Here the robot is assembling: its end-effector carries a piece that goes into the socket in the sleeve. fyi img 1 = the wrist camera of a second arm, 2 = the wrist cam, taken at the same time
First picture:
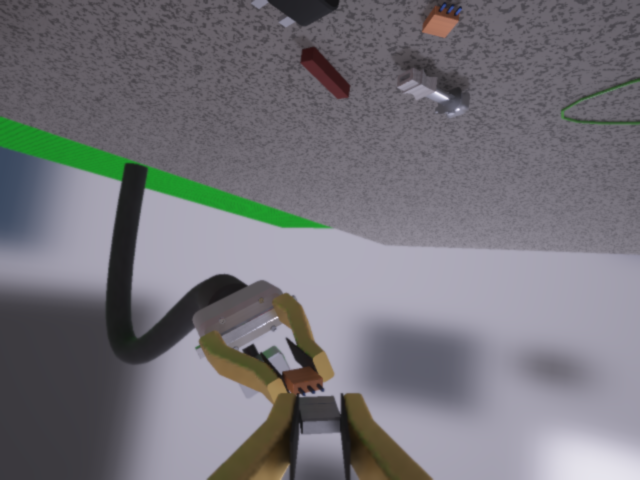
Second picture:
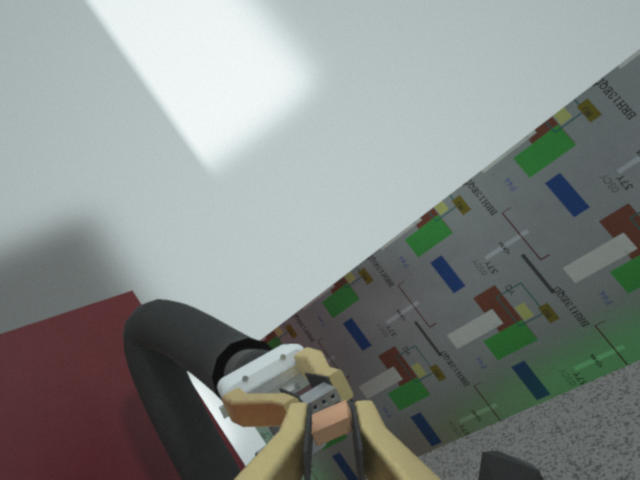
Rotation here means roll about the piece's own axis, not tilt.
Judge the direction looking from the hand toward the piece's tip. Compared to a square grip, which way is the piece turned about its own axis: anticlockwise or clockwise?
Anticlockwise
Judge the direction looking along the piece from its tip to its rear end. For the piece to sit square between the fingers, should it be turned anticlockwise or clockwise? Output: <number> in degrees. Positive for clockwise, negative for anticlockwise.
-21.5
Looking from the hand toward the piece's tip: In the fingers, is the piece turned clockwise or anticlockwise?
Anticlockwise
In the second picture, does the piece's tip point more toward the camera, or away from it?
Away
